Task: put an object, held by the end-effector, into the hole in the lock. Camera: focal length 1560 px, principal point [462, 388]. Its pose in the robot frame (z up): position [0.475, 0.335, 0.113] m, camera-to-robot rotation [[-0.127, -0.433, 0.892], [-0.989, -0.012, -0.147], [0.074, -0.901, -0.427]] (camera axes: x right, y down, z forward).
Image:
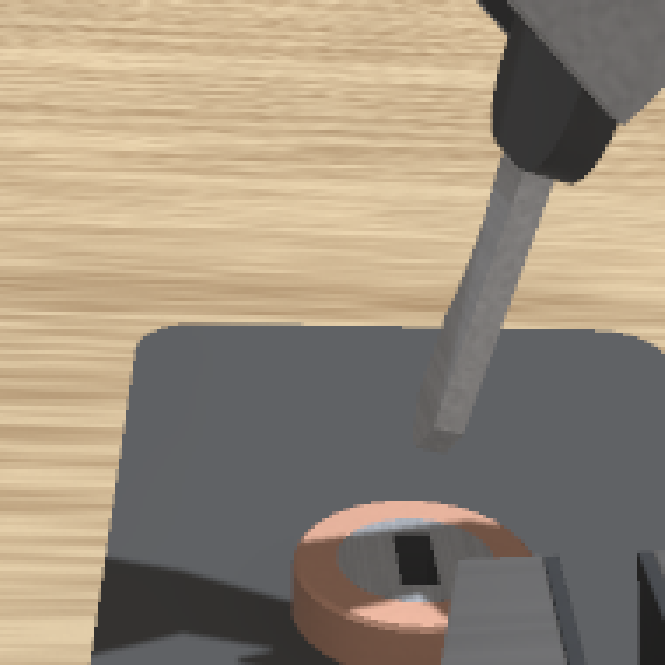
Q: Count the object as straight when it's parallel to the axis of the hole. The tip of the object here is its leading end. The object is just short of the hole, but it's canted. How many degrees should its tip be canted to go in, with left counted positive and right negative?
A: -14°
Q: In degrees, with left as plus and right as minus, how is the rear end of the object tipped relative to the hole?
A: -14°
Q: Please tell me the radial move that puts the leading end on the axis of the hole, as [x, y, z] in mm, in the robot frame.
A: [-3.7, 0.9, 0.0]
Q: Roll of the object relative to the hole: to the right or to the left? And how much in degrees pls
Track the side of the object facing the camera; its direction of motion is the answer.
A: 3° right
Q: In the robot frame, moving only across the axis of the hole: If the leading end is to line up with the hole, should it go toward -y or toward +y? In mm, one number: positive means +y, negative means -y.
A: 0.9
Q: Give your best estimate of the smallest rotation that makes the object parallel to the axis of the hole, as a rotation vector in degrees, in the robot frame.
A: [-15, -5, 0]
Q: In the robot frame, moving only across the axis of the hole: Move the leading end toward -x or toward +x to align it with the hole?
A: -x
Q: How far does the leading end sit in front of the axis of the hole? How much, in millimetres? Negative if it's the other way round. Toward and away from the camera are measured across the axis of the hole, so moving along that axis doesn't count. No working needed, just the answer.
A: -3.8
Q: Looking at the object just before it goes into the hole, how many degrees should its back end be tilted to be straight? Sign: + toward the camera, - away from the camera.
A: +7°
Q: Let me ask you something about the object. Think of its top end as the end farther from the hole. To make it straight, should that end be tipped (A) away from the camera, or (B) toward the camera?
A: B
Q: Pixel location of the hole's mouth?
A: [416, 558]
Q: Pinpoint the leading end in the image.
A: [428, 445]
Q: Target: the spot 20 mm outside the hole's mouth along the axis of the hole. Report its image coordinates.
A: [431, 344]
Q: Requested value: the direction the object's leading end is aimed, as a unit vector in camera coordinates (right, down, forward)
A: [-0.32, 0.90, 0.30]
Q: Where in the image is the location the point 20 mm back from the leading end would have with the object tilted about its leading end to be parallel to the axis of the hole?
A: [445, 222]
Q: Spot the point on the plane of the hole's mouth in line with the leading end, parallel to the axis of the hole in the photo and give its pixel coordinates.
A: [422, 536]
